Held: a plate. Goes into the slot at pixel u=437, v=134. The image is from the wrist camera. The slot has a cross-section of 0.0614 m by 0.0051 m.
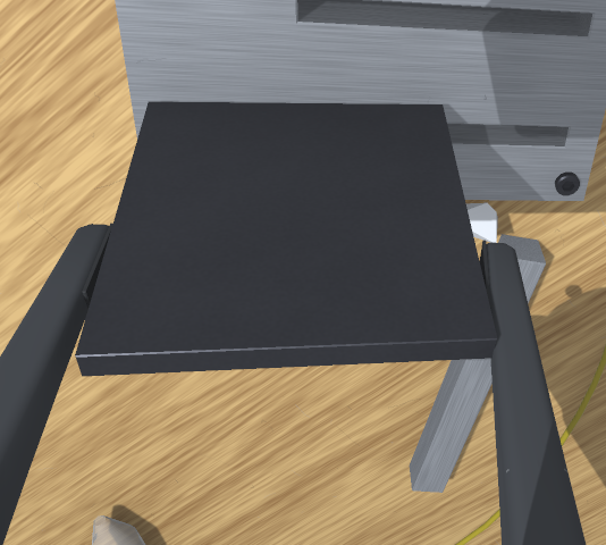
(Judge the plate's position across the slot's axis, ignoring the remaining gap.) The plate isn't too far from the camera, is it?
No, it isn't.

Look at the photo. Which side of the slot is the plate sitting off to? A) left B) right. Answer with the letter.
A

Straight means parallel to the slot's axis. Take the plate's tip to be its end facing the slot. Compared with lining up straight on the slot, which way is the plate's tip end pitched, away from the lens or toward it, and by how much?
Toward the lens, 2°
